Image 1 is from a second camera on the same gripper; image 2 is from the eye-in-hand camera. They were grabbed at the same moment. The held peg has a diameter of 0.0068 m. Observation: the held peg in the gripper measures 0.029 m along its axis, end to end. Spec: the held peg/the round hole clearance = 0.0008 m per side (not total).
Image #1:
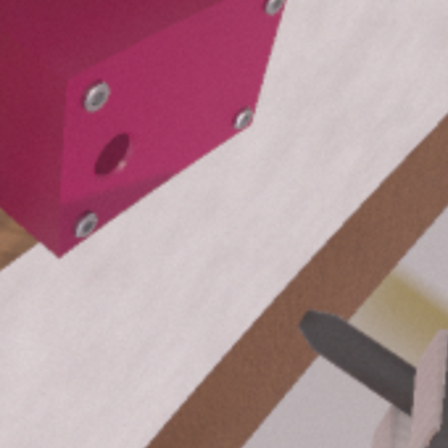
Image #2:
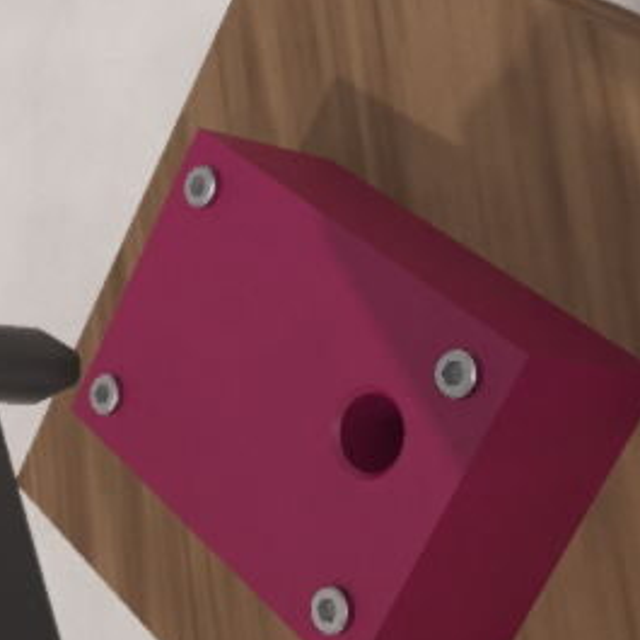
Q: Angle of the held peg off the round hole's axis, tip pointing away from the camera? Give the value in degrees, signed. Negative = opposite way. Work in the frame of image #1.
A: +2
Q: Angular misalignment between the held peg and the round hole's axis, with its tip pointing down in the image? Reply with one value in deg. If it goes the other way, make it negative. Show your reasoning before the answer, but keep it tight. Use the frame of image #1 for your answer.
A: Tip at [304, 319]
20 mm back along its center line: [409, 389]
If it were straight, that would be at [405, 394]
The difference has a component of 6.2 px up in the image
At about 6.46 px/mm, that's 6.2 / 6.46 = 1.0 mm
Its rear end leans asin(1.0 / 20) = 3° that way, so its tip points down in the image
Final answer: +3
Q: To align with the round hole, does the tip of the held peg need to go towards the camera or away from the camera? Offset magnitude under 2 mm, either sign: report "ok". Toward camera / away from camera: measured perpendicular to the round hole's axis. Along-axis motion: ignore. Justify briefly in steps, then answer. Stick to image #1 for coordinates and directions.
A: Image #1: tip at [304, 319], round hole at [114, 156]
Image #2: tip at [68, 368], round hole at [366, 432]
Let g be the gap along the axis, d the offset away from image #1's camera, and s the offset downward in image #1
s ≈ 2.1 mm
In image #1 it looks 39.0 mm out along the axis: 0.88 g + 0.48 d = 39.0
In image #2 it looks -3.0 mm across the axis (down is positive): -0.99 d - 0.16 s = -3.0
Solving: g = 42.9 mm, d = 2.7 mm
Final answer: Towards
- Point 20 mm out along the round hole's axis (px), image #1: [199, 222]
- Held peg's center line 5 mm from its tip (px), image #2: [23, 365]
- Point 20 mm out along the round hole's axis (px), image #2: [233, 419]
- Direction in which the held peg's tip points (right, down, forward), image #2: [0.82, 0.09, 0.56]
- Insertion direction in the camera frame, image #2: [0.80, 0.13, 0.59]
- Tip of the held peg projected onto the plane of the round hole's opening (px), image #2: [381, 404]
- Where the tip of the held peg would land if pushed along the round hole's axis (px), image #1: [113, 171]
